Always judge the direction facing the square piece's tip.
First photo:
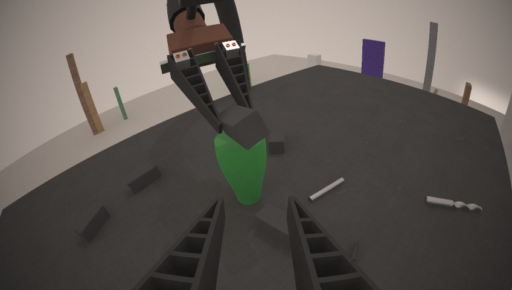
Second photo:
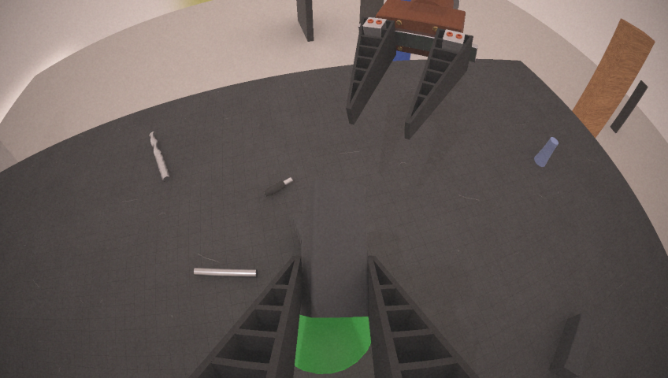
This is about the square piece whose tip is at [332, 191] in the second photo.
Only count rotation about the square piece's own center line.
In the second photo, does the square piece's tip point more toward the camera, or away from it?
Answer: Away
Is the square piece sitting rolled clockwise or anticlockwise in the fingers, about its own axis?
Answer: Anticlockwise
